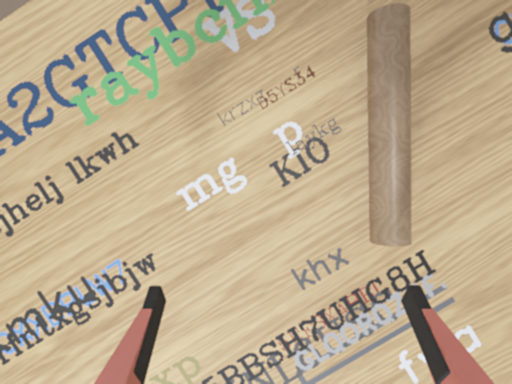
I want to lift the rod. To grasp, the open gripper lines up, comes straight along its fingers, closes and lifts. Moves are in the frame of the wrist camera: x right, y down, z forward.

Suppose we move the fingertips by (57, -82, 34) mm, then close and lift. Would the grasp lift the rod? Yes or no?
Yes

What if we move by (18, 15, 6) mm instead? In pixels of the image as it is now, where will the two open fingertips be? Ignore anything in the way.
(208, 320) and (436, 320)

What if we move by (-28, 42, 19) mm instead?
(119, 362) and (327, 363)
